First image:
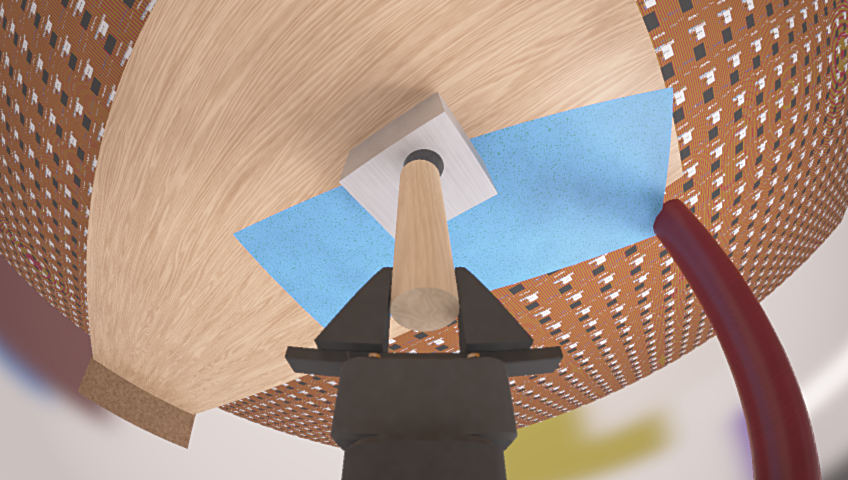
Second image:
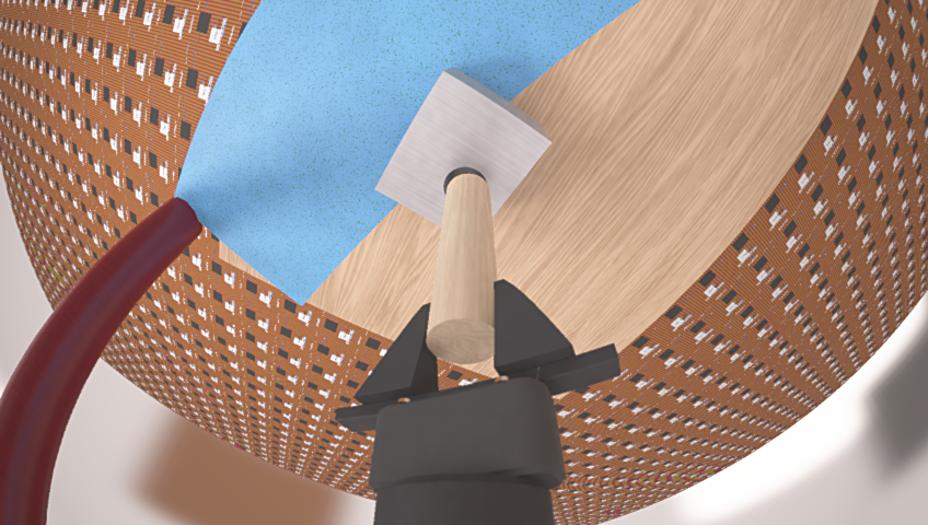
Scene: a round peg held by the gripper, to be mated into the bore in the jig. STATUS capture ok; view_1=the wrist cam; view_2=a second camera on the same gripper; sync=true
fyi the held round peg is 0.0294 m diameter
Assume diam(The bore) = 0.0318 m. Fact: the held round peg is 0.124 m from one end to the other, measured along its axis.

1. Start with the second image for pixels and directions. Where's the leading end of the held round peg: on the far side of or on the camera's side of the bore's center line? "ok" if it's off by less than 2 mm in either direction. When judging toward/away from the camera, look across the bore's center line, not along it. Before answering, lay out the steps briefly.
The second image: tip at [468, 193], bore at [465, 187]
The first image: tip at [419, 177], bore at [423, 167]
Let g be the gap along the axis, d the offset away from the second image's camera, and s the offset to the right in the second image
s ≈ 2.5 mm
In the second image it looks 3.4 mm out along the axis: 0.4 g + 0.92 d - 0.01 s = 3.4
In the first image it looks 7.5 mm out along the axis: 0.48 g - 0.7 d - 0.53 s = 7.5
Solving: g = 14.6 mm, d = -2.6 mm
=> Camera's side
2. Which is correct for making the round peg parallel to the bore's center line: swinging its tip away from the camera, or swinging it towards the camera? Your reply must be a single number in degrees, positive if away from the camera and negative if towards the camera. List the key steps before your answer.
If it were straight, the round peg would be seen about 24° from end-on
It's seen about 27° from end-on
Its rear end leans 27 - 24 = 3° away from the camera, so its tip points towards the camera
=> 3
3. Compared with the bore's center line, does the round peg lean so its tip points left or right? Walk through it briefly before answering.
Tip at [468, 193]
50 mm back along its center line: [467, 235]
If it were straight, that would be at [462, 230]
The difference has a component of 5.0 px right
At about 1.82 px/mm, that's 5.0 / 1.82 = 2.7 mm
Its rear end leans asin(2.7 / 50) = 3° that way, so its tip points left
=> Left
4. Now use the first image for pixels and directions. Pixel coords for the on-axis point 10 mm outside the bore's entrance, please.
[424, 173]
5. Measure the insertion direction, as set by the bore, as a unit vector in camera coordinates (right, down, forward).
[-0.05, -0.66, 0.75]
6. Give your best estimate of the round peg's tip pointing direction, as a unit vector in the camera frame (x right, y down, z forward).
[-0.03, -0.61, 0.79]
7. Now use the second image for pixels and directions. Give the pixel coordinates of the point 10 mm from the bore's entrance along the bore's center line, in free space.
[464, 193]
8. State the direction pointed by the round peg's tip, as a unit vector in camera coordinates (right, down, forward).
[0.02, -0.63, 0.78]
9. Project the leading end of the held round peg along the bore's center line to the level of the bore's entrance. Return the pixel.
[469, 185]
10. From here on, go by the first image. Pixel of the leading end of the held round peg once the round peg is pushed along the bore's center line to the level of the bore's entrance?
[419, 168]
